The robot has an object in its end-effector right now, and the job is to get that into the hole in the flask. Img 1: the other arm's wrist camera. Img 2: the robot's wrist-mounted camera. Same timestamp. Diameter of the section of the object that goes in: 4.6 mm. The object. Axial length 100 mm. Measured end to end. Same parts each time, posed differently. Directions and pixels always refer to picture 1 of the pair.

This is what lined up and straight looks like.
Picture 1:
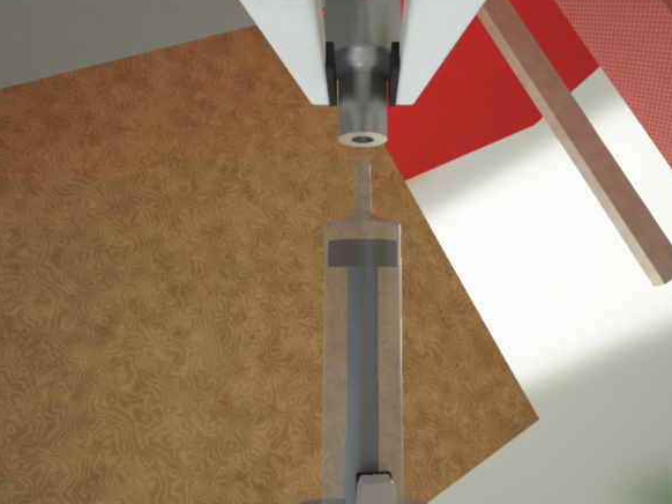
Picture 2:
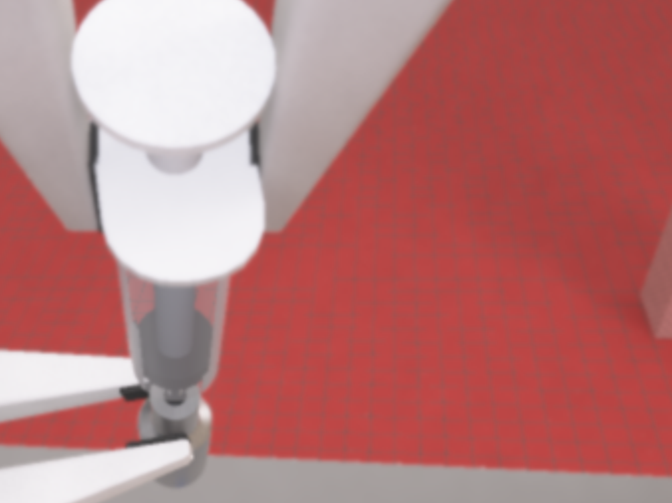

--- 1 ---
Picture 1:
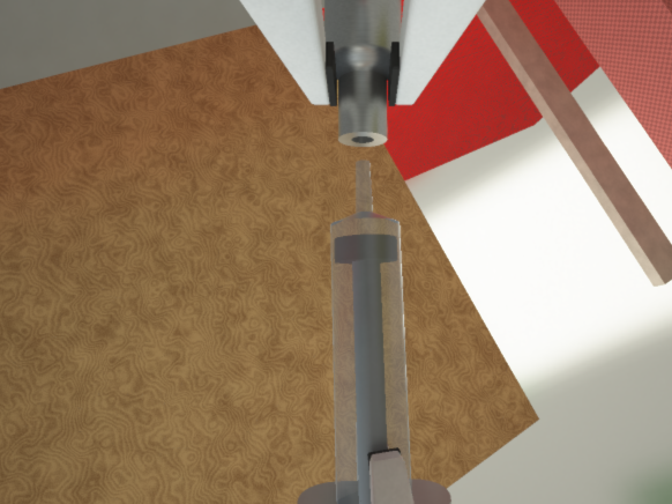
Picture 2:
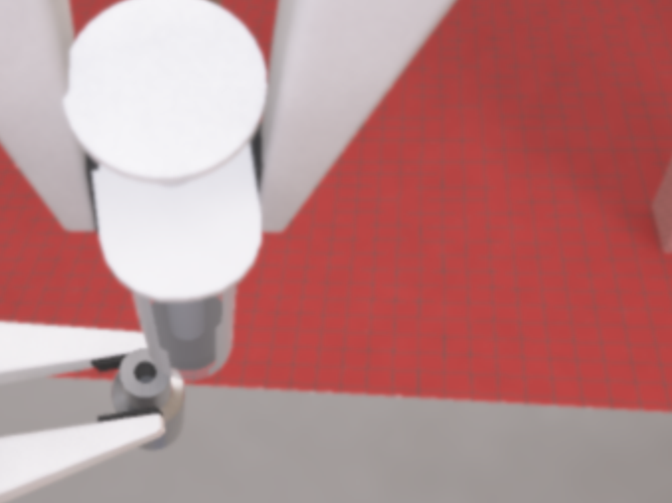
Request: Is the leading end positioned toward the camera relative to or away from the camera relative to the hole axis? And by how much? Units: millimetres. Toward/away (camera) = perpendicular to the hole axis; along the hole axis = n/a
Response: away, 11 mm

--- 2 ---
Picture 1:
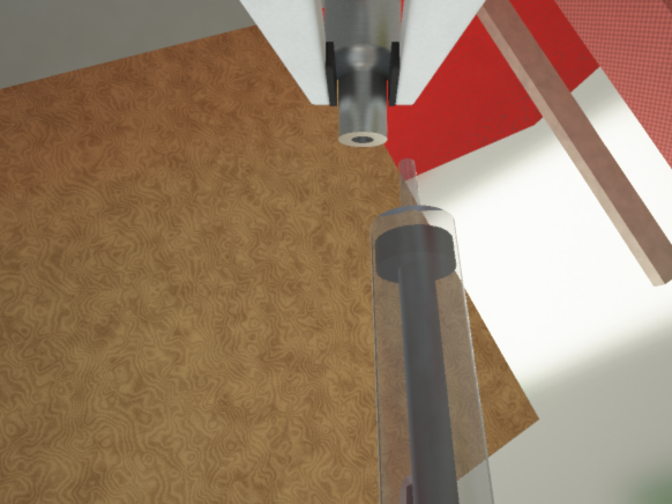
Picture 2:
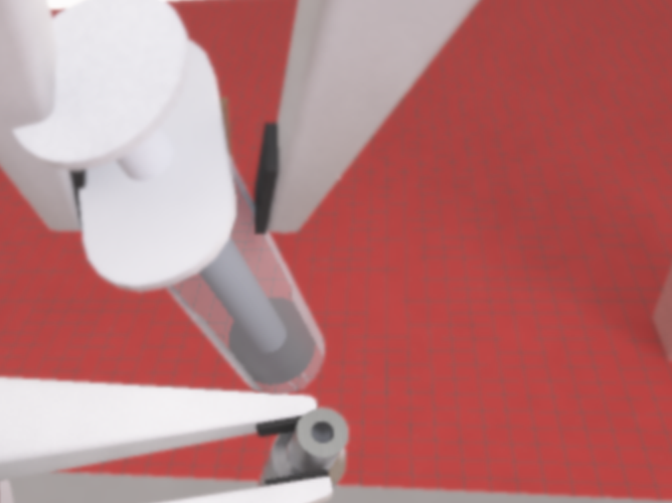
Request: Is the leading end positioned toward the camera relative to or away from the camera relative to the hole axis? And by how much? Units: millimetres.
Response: toward, 4 mm

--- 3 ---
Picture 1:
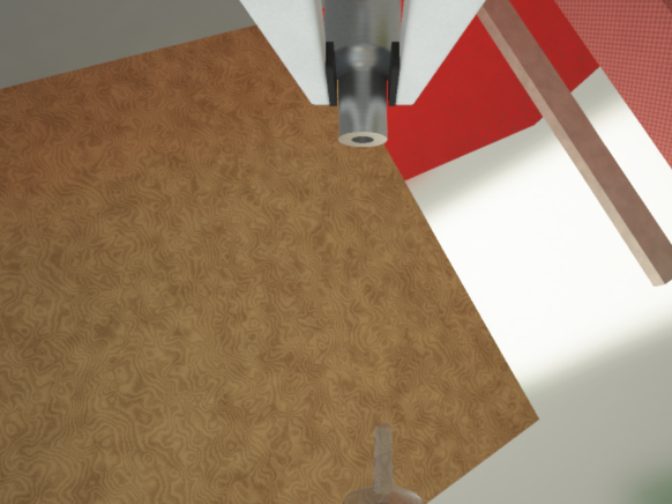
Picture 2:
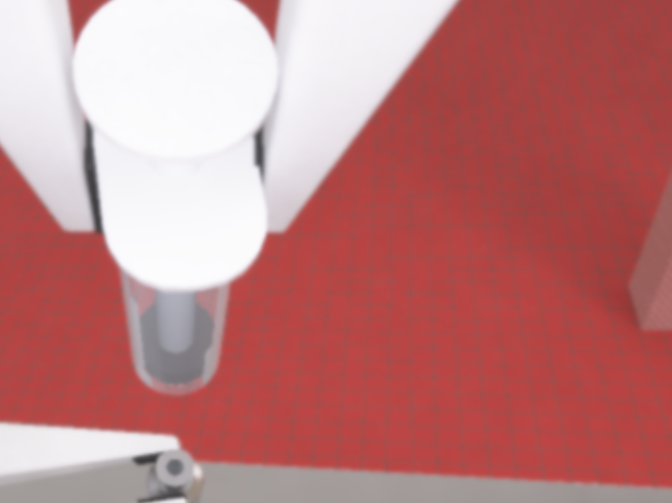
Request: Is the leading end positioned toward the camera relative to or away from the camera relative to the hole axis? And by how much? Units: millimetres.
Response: away, 1 mm

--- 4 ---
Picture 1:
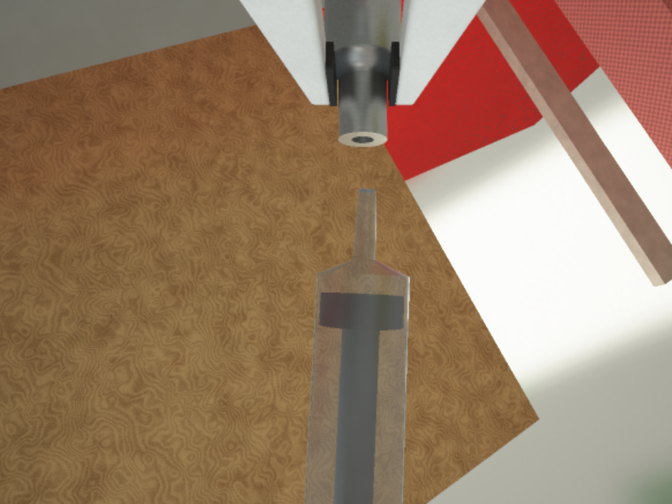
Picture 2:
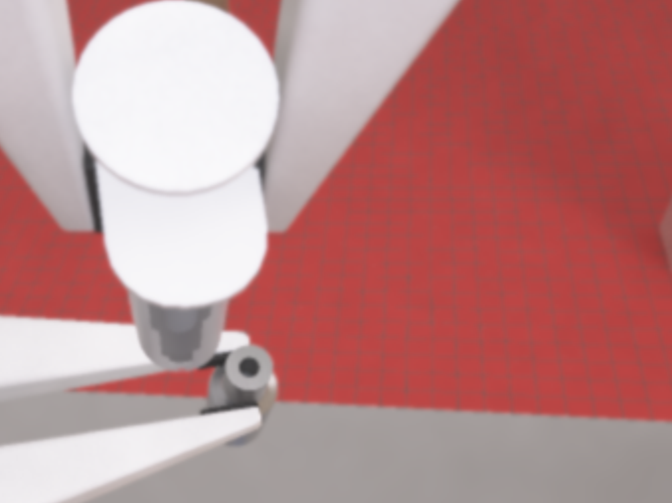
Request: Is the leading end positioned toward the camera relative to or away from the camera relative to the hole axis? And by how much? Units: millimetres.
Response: toward, 18 mm
